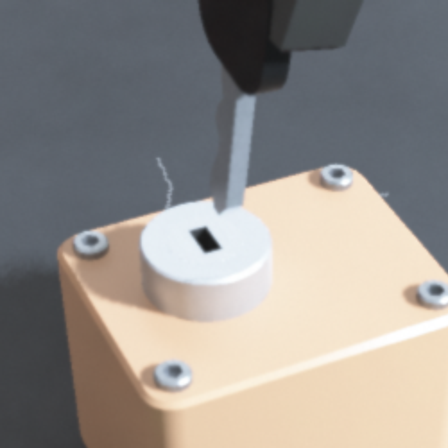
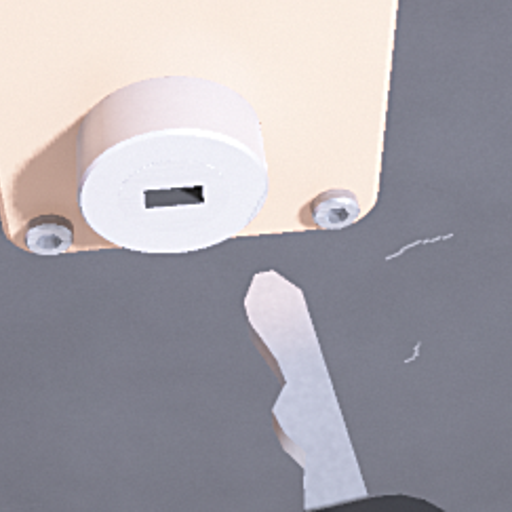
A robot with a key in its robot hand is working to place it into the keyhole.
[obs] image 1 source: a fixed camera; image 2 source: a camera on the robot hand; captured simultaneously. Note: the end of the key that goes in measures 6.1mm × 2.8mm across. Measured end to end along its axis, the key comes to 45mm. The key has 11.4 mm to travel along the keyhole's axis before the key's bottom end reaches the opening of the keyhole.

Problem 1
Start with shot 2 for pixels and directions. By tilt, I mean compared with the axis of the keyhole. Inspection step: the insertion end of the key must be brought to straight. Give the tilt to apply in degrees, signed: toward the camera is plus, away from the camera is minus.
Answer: 3°
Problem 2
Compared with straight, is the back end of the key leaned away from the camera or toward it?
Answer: Toward the camera
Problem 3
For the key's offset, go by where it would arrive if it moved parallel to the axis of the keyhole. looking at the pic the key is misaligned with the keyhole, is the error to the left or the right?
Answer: to the right
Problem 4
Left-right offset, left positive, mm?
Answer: -8 mm
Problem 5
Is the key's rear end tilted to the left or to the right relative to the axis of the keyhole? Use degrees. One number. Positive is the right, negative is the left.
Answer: 7
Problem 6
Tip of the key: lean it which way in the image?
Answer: Right
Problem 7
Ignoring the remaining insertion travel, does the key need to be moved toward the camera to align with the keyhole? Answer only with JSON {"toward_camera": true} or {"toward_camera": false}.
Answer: {"toward_camera": true}
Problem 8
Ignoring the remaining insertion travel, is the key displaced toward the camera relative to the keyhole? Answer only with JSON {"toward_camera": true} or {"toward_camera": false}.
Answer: {"toward_camera": false}
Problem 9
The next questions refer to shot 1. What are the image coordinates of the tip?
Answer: (224, 209)
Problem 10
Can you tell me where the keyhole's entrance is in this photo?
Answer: (205, 240)
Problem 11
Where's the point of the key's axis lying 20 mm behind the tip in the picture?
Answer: (235, 97)
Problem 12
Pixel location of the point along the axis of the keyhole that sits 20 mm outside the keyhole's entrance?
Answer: (201, 129)
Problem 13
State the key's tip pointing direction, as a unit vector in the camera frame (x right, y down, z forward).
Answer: [-0.13, 0.59, 0.80]
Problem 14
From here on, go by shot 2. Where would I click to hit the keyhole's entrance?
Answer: (174, 196)
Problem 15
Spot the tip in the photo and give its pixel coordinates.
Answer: (264, 281)
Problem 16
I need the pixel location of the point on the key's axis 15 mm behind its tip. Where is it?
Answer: (303, 413)
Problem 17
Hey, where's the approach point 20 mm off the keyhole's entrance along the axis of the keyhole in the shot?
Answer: (188, 364)
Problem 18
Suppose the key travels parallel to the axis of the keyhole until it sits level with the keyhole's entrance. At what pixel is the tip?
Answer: (251, 190)
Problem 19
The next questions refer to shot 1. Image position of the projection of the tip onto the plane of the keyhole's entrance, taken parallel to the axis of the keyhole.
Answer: (226, 271)
